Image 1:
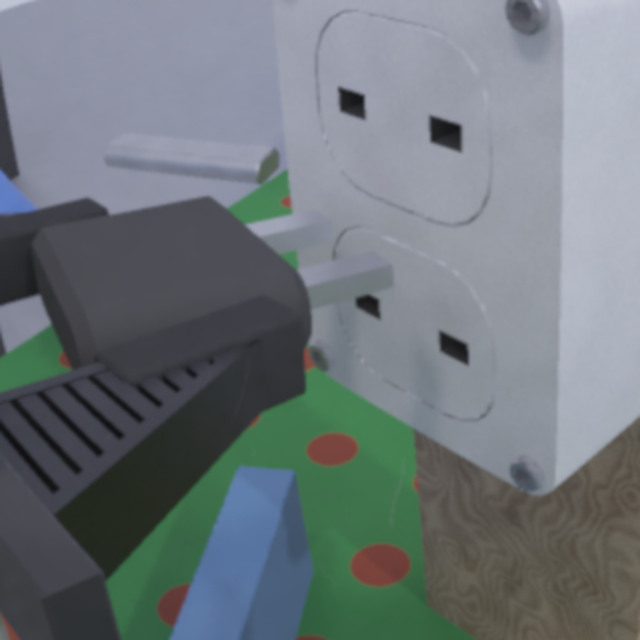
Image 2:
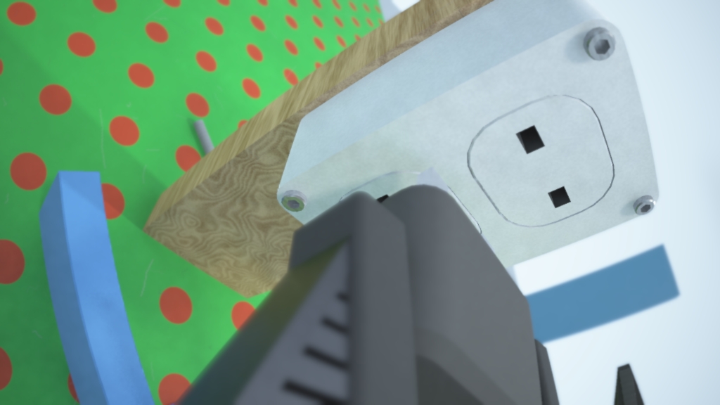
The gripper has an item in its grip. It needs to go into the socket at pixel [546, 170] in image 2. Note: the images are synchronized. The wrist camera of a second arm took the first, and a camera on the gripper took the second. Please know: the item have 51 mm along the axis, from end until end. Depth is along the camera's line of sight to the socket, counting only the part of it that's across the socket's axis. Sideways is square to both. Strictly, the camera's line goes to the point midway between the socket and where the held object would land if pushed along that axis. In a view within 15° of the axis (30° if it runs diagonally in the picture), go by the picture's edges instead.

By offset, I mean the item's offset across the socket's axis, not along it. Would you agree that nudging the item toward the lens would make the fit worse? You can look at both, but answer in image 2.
No
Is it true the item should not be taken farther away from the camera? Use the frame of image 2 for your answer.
Yes
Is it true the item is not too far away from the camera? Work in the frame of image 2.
No
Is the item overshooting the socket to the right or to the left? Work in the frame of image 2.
left
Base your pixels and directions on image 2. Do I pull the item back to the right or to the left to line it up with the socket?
right
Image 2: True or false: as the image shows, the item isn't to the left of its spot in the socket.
False
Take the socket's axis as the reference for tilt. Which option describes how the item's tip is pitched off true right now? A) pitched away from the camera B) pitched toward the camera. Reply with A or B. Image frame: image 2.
A
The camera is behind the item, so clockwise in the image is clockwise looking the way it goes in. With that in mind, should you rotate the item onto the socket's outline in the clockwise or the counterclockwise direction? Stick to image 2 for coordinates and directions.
Rotate it in the clockwise direction.
